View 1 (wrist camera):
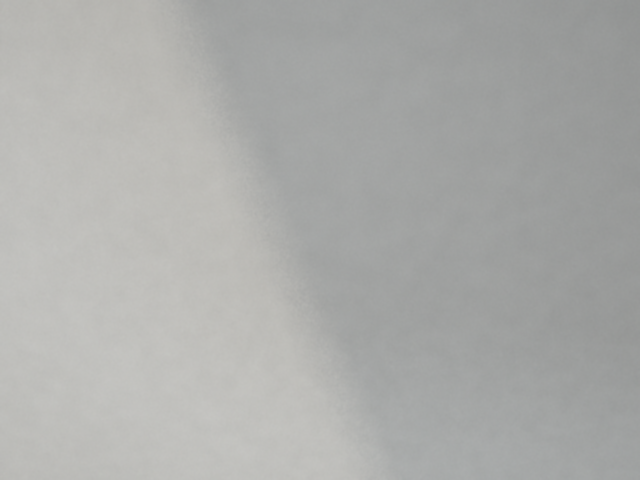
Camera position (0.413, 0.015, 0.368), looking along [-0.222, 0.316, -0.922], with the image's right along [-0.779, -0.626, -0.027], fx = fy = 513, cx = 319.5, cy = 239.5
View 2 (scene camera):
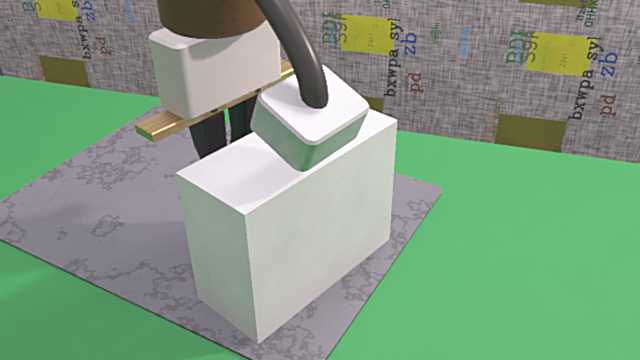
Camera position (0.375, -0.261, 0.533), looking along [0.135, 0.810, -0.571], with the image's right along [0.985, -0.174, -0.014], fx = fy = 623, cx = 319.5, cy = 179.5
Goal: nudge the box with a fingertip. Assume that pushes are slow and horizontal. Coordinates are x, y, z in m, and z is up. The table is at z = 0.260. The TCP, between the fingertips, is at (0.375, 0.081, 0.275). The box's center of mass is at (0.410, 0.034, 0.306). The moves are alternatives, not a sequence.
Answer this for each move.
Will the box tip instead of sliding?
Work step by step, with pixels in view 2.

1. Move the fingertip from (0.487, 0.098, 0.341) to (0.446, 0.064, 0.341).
Center of mass: (296, 210)
Path: (395, 96) to (345, 127)
The push is 0.081 m up, and the edge of the base is 0.060 m past the center of mass.
Tipping takes table friction over about 0.7, and most tables have less.
Answer: No.

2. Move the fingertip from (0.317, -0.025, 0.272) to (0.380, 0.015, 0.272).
Center of mass: (296, 210)
Path: (143, 347) to (253, 279)
The push is 0.012 m up, and the edge of the base is 0.061 m past the center of mass.
Tipping takes table friction over about 5.1, and most tables have less.
Answer: No.
